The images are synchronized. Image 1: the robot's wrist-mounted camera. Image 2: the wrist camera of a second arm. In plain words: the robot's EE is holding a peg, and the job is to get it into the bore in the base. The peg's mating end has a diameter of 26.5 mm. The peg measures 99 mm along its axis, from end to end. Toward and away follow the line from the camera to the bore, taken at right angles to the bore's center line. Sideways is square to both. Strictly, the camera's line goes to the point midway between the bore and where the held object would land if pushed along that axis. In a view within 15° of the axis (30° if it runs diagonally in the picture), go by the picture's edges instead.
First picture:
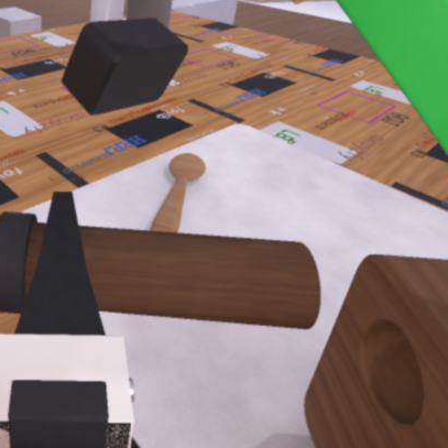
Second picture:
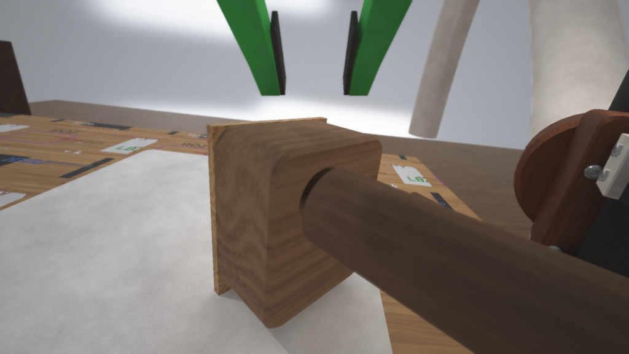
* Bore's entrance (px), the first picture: (387, 368)
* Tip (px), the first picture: (300, 284)
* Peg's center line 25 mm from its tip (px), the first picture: (221, 277)
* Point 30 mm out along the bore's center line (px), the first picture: (281, 359)
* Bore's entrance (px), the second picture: (323, 198)
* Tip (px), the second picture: (331, 206)
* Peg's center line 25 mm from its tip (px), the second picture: (400, 242)
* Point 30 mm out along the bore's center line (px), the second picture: (382, 228)
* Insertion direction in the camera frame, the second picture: [-0.71, -0.32, 0.63]
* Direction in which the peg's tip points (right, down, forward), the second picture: [-0.71, -0.32, 0.63]
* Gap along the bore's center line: 20.0 mm
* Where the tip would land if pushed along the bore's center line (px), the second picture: (291, 185)
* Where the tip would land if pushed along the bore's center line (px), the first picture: (365, 289)
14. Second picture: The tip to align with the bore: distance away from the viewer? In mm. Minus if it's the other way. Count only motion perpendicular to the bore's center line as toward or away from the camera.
22.2
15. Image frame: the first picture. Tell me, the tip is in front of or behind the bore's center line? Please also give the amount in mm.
Behind, 4.9 mm
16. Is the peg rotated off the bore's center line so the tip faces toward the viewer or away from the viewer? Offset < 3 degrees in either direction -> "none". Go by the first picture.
none
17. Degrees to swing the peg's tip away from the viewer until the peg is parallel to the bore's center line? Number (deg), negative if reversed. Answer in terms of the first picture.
0
